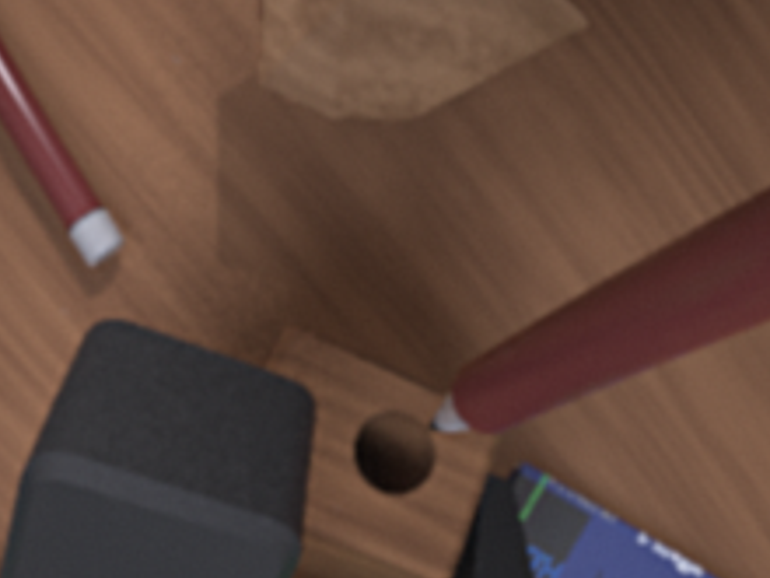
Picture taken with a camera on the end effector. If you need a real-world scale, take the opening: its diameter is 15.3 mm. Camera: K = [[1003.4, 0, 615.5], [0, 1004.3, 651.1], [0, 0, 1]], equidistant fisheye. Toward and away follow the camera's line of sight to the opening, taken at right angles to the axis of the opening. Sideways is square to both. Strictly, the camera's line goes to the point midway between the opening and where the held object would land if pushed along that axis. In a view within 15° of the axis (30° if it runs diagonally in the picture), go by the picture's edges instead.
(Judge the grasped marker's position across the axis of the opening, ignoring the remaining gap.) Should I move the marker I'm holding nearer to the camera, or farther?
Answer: I should move it nearer.
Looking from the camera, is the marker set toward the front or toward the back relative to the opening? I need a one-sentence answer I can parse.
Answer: It is set toward the back.
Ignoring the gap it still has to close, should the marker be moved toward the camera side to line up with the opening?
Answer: Yes
